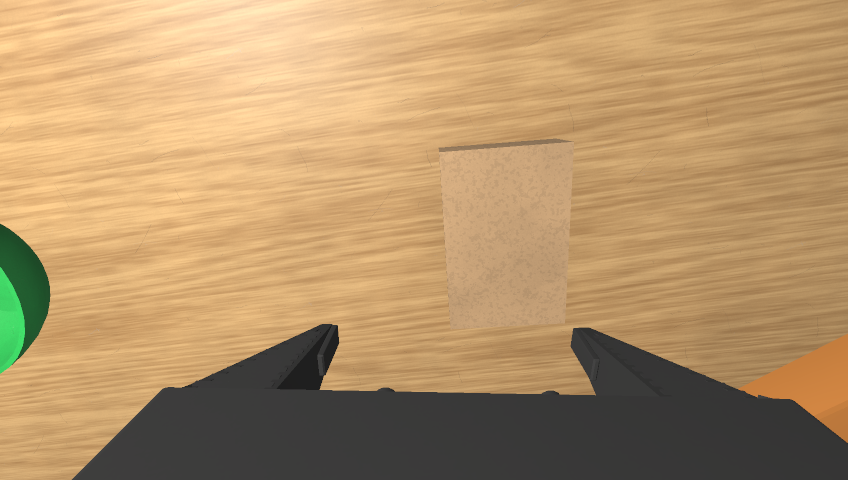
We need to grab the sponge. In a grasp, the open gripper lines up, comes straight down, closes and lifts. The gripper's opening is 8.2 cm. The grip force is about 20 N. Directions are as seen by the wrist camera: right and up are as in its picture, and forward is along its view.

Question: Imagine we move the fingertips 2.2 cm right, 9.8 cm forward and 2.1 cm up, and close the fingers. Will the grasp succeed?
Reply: No.

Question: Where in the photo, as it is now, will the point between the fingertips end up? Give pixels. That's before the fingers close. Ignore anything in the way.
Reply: (475, 260)

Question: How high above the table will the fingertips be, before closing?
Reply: 0.8 cm

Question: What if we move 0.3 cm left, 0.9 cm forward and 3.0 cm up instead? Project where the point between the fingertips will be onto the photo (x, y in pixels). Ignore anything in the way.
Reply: (444, 248)

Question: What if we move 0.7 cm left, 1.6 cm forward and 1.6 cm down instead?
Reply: (433, 364)
